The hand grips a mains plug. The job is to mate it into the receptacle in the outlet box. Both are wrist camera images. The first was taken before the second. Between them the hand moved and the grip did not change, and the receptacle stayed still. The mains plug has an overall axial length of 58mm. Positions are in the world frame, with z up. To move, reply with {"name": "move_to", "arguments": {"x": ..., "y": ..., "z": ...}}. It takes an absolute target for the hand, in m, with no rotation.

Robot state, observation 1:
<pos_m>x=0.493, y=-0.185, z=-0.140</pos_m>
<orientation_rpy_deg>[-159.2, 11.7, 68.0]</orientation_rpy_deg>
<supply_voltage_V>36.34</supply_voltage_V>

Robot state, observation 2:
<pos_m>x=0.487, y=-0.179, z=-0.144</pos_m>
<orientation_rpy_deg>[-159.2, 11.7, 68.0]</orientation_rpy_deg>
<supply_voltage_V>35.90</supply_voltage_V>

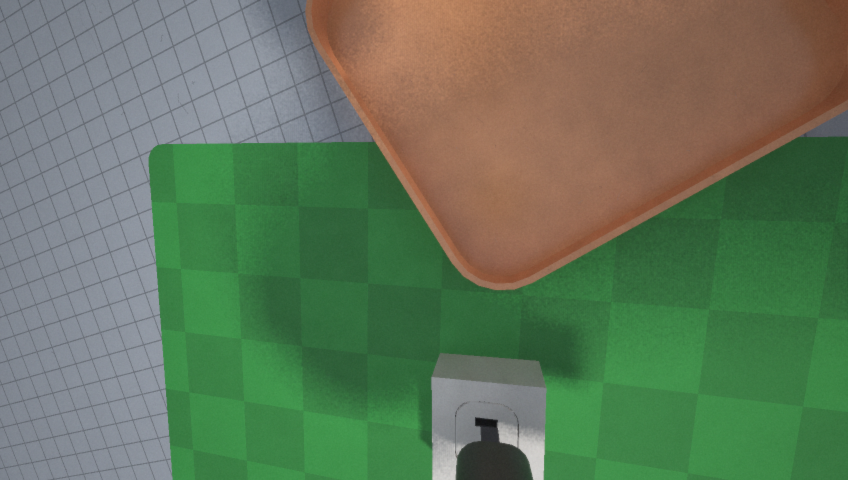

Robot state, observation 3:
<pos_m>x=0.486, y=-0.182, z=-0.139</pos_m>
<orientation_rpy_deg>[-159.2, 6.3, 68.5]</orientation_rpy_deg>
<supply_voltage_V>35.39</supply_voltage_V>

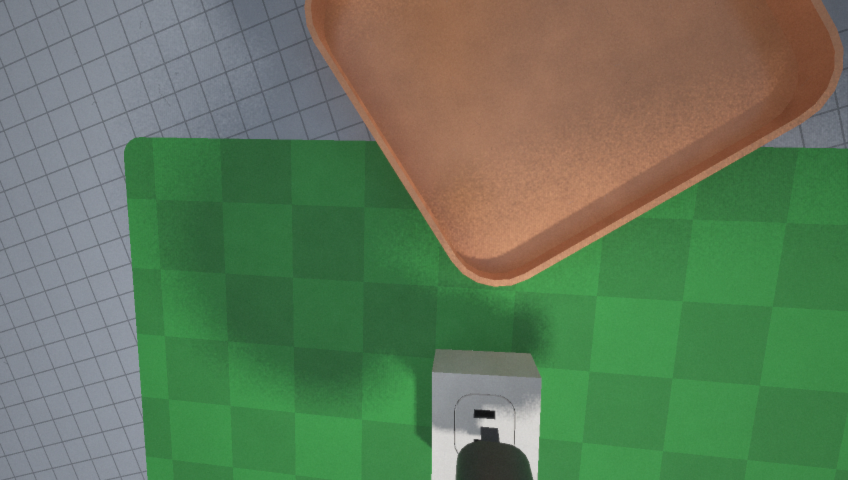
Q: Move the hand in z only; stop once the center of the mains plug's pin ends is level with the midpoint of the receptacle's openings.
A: {"name": "move_to", "arguments": {"x": 0.486, "y": -0.182, "z": -0.148}}
